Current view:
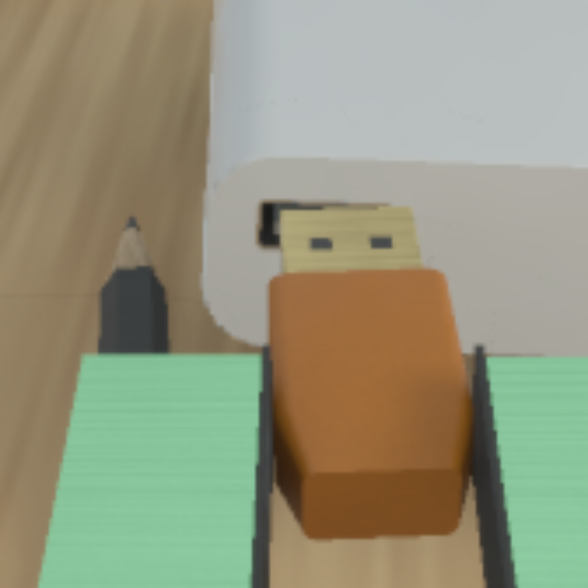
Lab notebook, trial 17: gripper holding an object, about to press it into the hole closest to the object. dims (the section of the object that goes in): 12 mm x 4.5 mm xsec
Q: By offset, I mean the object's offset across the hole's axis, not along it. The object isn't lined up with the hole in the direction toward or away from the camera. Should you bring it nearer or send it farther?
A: Farther
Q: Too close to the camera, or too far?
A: Too close.
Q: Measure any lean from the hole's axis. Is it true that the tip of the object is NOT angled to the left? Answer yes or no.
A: no
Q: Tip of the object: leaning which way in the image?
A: Left
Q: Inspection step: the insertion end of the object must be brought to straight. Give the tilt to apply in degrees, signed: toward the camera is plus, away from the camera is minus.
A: -2°
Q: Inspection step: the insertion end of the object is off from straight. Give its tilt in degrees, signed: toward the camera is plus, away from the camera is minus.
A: 2°
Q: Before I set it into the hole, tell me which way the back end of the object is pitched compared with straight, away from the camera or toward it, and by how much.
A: Away from the camera by 2°
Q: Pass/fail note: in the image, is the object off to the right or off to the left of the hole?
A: Off to the right
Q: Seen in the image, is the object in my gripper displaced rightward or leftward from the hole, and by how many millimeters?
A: Rightward, 2.0 mm
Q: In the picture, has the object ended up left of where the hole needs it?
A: No
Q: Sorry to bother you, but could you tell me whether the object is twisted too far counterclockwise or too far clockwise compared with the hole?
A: Counterclockwise
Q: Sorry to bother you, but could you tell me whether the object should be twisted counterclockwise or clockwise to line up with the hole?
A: Clockwise
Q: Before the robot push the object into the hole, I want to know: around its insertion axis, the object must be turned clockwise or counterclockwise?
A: Clockwise
